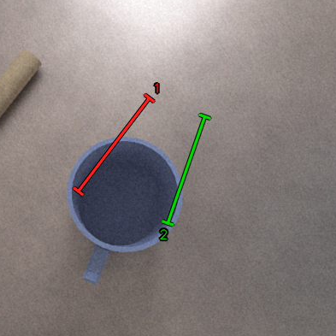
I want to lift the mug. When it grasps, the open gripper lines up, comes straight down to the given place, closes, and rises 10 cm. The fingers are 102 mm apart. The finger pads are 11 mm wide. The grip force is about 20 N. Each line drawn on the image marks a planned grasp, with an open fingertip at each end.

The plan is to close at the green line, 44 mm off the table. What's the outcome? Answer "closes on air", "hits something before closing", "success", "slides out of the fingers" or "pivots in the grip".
hits something before closing
